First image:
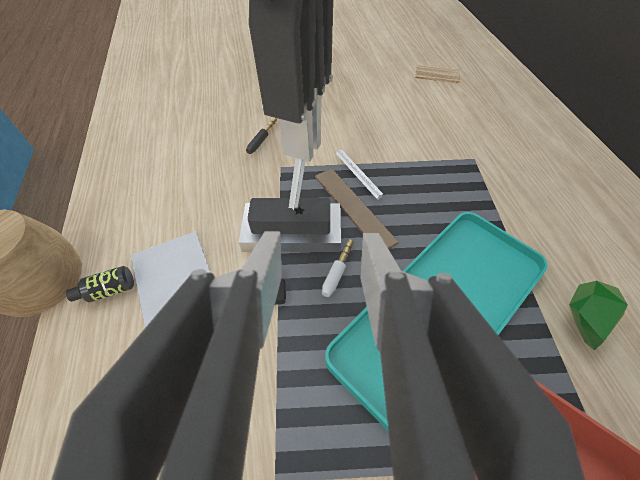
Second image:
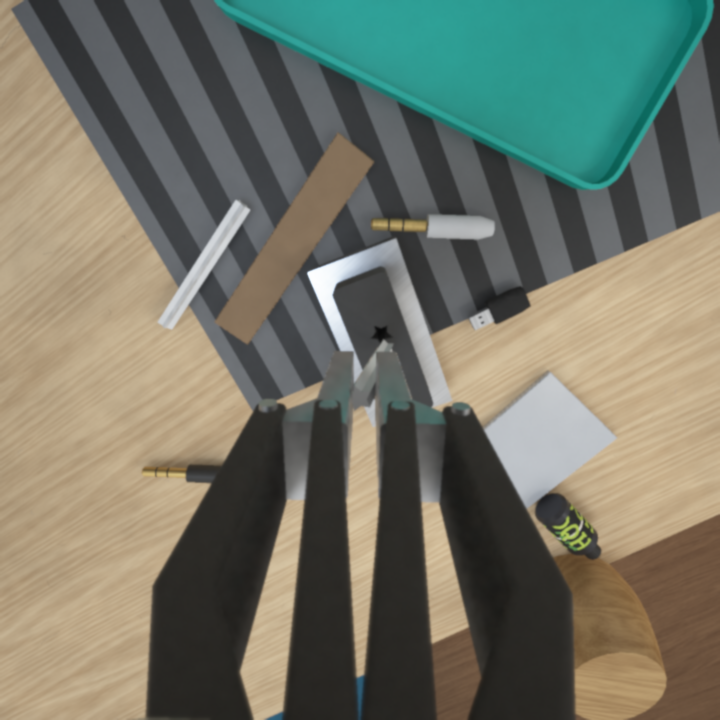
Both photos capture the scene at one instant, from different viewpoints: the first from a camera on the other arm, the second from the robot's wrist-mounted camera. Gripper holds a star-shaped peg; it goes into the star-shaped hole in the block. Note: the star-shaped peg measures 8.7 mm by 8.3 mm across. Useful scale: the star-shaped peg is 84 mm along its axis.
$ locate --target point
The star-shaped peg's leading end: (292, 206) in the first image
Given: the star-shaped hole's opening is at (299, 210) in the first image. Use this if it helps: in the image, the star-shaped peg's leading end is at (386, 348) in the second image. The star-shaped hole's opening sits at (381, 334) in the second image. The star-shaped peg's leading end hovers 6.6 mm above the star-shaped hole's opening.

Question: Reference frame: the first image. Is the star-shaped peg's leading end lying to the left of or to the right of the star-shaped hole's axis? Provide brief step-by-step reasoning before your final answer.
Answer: Tip at (292, 206), star-shaped hole at (299, 210)
Gap along the axis ≈ 6.6 mm
Pushed straight in, it lands at (293, 210)
Its miss has a component of 6.0 px left
Scale that way ≈ 1.05 px/mm
Offset = 6.0 / 1.05 = 5.7 mm
Final answer: Left

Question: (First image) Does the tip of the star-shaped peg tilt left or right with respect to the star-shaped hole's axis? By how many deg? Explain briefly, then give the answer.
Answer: Tip at (292, 206)
50 mm back along its center line: (299, 163)
If it were straight, that would be at (288, 166)
The difference has a component of 11.0 px right
At about 1.21 px/mm, that's 11.0 / 1.21 = 9.1 mm
Its back end leans asin(9.1 / 50) = 10° that way, so its tip points left
Final answer: Left, 10°

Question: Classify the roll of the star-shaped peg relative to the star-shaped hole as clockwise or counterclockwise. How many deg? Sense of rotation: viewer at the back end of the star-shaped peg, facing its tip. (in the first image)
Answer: Clockwise, 22°

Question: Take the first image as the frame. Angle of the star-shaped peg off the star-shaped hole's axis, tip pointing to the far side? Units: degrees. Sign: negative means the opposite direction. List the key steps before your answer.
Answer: Tip at (292, 206)
50 mm back along its center line: (299, 163)
If it were straight, that would be at (288, 166)
The difference has a component of 2.8 px to the far side
At about 0.84 px/mm, that's 2.8 / 0.84 = 3.3 mm
Its back end leans asin(3.3 / 50) = 4° that way, so its tip points to the near side
Final answer: -4
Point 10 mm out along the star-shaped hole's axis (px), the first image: (298, 203)
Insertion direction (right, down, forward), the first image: [0.01, 0.57, 0.82]
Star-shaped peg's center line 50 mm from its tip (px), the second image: (373, 372)
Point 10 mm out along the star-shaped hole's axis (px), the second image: (381, 340)
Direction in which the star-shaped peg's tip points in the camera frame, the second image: [0.16, -0.22, 0.96]
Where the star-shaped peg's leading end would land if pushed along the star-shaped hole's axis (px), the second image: (385, 344)

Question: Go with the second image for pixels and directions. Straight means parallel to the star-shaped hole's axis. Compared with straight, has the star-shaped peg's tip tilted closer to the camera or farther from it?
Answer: Farther from the camera.
